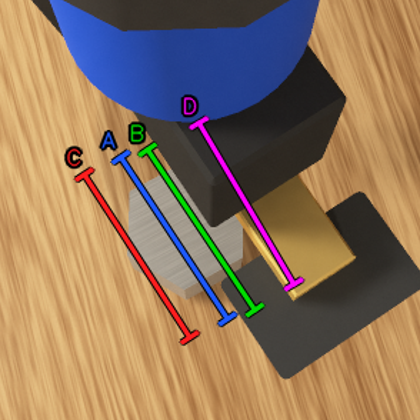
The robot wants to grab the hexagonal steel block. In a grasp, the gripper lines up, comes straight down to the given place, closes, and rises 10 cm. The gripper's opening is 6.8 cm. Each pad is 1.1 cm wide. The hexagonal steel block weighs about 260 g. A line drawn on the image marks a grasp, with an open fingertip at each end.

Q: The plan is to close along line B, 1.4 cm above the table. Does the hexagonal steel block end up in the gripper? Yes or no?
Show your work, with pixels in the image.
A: Open fingertips: (147, 149) and (254, 310)
Way in: clear.
The fingers overlap it by 1.2 cm from their tips.
Width at the pads: 3.8 cm
Once gripped, the pads press on it head-on.
Weight: about 260 g
Center of mass: (186, 231), 0.5 cm horizontally from the middle of where it's gripped
The pads can hold that.
Answer: Yes
